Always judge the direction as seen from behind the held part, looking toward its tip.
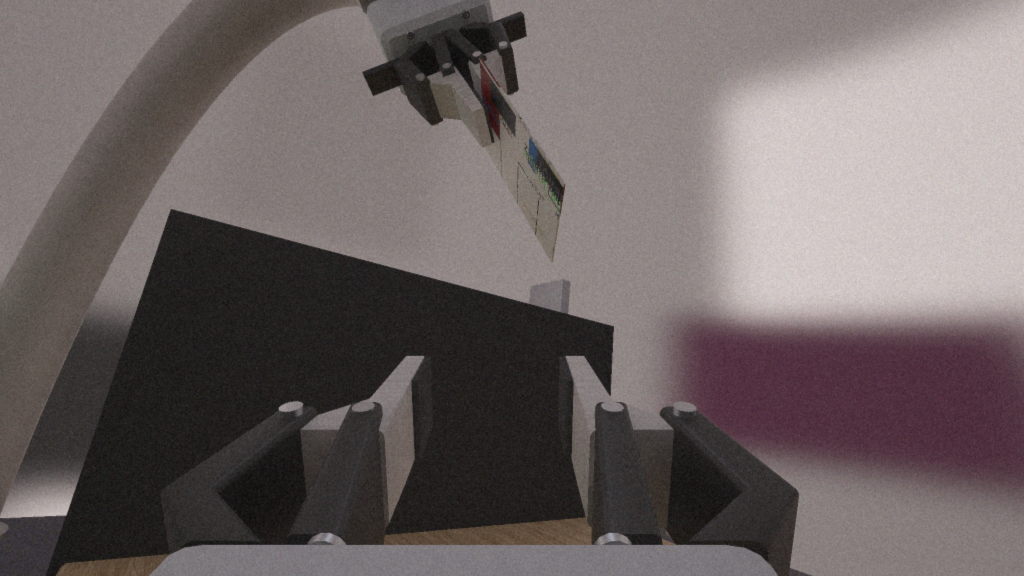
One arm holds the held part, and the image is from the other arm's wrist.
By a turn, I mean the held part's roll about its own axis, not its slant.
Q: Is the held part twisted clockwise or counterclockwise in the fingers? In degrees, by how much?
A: counterclockwise, 7.6 deg
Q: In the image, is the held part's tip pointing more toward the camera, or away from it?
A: toward
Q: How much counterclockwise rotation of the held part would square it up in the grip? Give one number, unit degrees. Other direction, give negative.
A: -7.6
